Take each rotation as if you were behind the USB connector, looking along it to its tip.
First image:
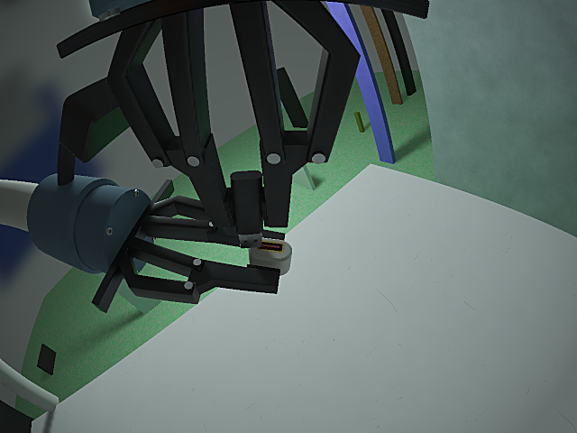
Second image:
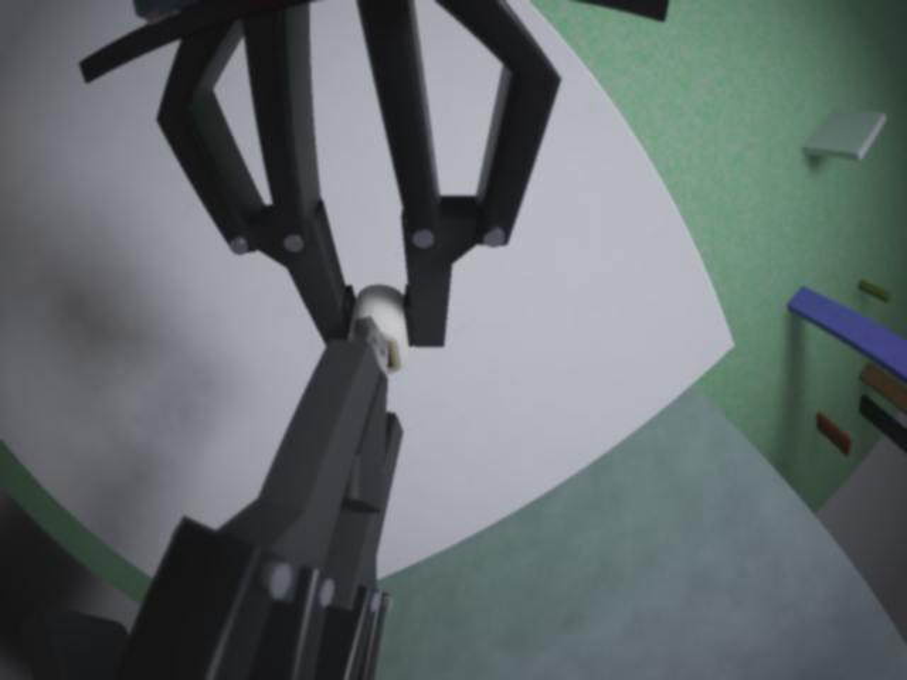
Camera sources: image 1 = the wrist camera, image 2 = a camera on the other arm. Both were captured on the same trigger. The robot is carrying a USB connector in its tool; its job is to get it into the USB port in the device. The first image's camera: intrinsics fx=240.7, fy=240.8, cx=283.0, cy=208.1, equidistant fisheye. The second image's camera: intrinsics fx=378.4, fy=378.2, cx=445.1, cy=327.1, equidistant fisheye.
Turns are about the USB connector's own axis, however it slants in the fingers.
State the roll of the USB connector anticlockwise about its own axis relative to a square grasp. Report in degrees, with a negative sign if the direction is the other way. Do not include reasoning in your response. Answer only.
11
